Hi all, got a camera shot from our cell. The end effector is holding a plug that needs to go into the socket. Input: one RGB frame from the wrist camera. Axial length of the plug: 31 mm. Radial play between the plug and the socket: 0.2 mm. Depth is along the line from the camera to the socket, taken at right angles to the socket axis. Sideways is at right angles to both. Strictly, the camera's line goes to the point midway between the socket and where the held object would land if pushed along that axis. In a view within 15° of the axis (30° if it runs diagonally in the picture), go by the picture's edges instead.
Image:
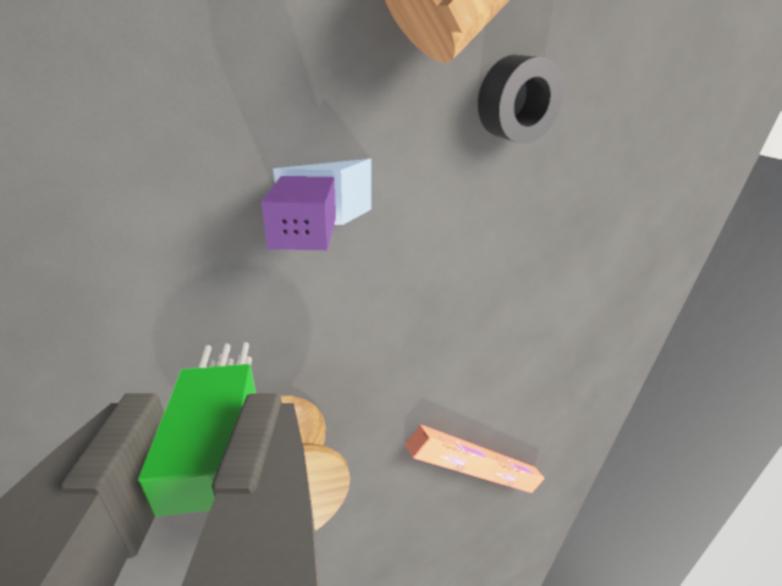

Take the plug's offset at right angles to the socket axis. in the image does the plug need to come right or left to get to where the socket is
right
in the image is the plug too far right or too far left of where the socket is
too far left
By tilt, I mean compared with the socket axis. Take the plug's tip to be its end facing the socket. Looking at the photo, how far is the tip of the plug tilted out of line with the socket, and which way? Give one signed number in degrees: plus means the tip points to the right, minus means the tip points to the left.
-7°
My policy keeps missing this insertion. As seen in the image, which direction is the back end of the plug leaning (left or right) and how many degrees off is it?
Right, 7 degrees
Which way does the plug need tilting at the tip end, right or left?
Right
